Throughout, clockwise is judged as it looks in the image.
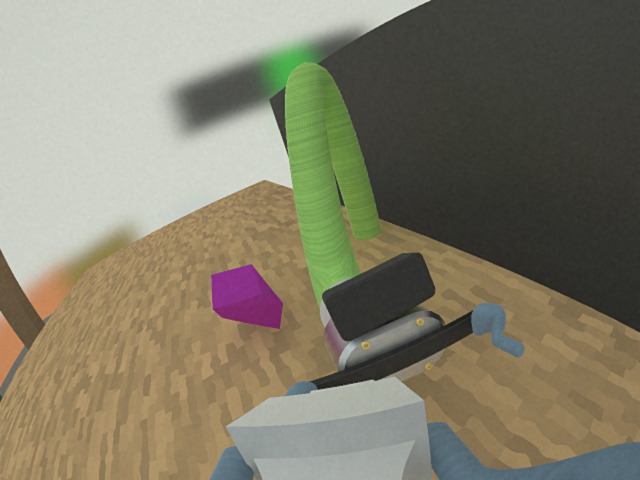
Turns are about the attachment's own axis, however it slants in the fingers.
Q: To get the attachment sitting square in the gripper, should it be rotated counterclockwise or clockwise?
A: clockwise
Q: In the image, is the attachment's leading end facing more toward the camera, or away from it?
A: away
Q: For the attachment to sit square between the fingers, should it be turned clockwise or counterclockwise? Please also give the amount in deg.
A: 9° clockwise
